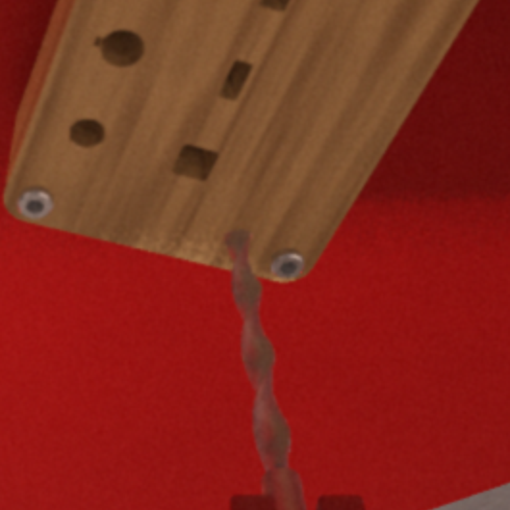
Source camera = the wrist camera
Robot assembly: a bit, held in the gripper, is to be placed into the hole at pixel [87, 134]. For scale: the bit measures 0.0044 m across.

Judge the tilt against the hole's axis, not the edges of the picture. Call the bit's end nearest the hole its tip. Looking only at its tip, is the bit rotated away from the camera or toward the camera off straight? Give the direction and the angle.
Away from the camera, 3°
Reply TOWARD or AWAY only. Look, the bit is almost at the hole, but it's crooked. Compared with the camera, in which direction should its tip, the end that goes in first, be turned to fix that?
TOWARD
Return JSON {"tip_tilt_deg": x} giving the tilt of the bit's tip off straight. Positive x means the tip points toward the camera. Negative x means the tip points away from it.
{"tip_tilt_deg": -3}
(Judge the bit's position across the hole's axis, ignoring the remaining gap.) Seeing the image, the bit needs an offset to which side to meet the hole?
The left
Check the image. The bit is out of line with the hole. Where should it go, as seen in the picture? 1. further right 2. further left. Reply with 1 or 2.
2
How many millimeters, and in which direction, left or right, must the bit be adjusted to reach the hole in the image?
22.8 mm, left
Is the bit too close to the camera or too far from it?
Too far
